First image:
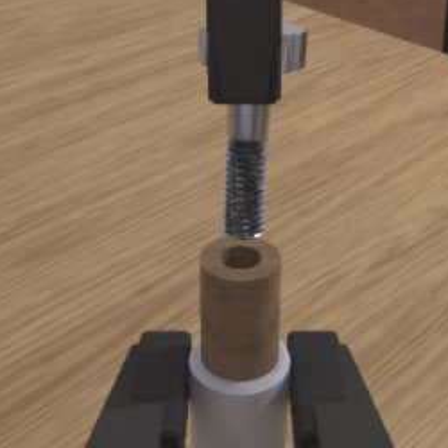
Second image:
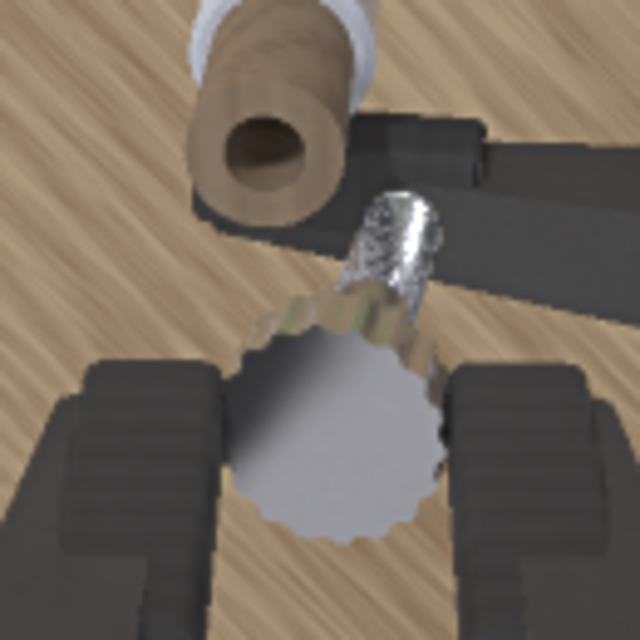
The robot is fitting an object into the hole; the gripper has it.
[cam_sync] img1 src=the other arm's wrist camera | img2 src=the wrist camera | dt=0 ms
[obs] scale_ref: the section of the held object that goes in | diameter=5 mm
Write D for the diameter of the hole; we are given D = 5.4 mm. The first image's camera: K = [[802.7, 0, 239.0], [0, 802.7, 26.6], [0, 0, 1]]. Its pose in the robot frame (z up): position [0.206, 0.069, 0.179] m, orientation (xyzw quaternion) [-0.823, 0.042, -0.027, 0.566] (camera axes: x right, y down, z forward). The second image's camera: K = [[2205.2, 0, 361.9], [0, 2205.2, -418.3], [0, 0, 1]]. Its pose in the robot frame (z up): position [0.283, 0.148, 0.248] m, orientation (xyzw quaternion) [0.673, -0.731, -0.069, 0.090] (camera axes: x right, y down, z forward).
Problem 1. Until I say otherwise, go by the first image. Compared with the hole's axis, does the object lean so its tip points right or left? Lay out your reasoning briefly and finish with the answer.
Tip at [242, 231]
10 mm back along its center line: [247, 147]
If it were straight, that would be at [243, 151]
The difference has a component of 3.6 px right
At about 8.96 px/mm, that's 3.6 / 8.96 = 0.4 mm
Its rear end leans asin(0.4 / 10) = 2° that way, so its tip points left
So: left
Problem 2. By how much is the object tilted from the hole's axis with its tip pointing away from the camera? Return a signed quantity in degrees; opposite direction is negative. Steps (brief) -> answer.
Tip at [242, 231]
10 mm back along its center line: [247, 147]
If it were straight, that would be at [243, 151]
The difference has a component of 5.2 px farther from the camera
At about 3.82 px/mm, that's 5.2 / 3.82 = 1.4 mm
Its rear end leans asin(1.4 / 10) = 8° that way, so its tip points closer to the camera
So: -8
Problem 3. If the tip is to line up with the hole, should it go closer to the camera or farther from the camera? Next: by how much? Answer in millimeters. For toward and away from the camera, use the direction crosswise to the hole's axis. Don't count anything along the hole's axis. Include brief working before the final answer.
The first image: tip at [242, 231], hole at [240, 257]
The second image: tip at [402, 227], hole at [264, 154]
Let g be the gap along the axis, d the offset away from the first image's camera, and s the offset to the right in the first image
s ≈ 0.2 mm
In the first image it looks 2.8 mm out along the axis: 0.85 g + 0.53 d = 2.8
In the second image it looks 9.1 mm across the axis (right is positive): -0.99 d - 0.15 s = 9.1
Solving: g = 9.0 mm, d = -9.2 mm
So: 9.2 mm farther
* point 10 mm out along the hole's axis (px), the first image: [241, 186]
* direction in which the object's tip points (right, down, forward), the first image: [-0.05, 0.99, 0.15]
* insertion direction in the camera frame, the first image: [-0.01, 0.96, 0.28]
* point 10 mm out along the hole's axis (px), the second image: [250, 229]
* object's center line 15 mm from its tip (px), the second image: [359, 349]
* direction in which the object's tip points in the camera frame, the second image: [0.18, -0.16, 0.97]
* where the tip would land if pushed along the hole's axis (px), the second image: [406, 157]
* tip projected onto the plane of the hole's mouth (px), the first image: [241, 301]
